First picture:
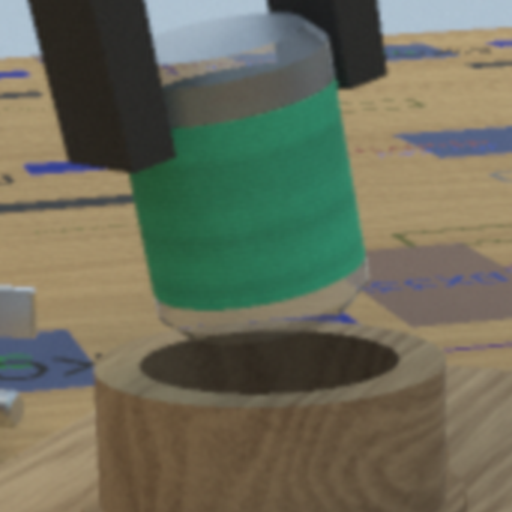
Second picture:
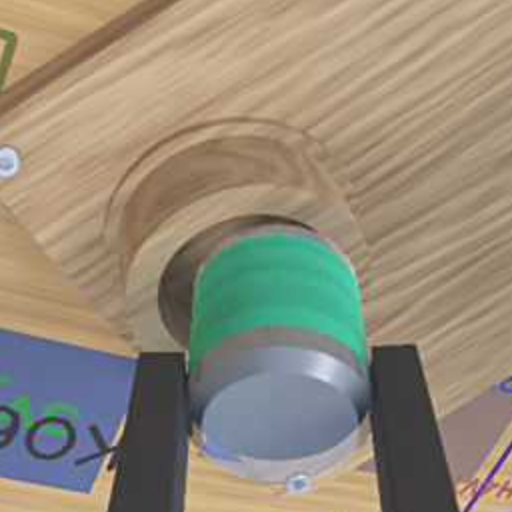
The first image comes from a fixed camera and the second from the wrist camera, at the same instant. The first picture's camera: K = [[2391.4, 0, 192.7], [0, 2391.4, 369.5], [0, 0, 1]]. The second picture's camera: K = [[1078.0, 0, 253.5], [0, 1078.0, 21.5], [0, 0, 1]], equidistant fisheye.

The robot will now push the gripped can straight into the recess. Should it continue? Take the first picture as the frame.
No. Swing the gripped can's tail end 9° right and 6° to the far side, pivoting on its leading end. Shift the gripped can 5 mm to the near side. Then push it straight in.

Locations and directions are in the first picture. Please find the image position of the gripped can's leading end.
(266, 311)

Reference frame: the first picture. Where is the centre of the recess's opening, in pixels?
(269, 360)

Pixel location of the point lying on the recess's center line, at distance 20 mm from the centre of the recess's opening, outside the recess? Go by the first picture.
(263, 167)

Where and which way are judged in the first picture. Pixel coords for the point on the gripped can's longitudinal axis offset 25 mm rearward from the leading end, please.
(222, 78)

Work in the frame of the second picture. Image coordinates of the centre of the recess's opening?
(250, 292)

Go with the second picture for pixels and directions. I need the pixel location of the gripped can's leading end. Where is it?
(275, 283)

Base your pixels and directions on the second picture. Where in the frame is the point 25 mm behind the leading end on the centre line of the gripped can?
(279, 406)

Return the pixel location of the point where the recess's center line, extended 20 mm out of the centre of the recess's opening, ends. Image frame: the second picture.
(278, 383)

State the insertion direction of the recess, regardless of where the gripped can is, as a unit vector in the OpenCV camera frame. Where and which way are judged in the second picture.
[-0.18, -0.38, 0.91]

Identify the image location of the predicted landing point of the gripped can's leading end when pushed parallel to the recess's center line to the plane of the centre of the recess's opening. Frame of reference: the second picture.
(270, 266)

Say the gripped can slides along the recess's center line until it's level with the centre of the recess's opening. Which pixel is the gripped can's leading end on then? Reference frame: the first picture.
(267, 349)
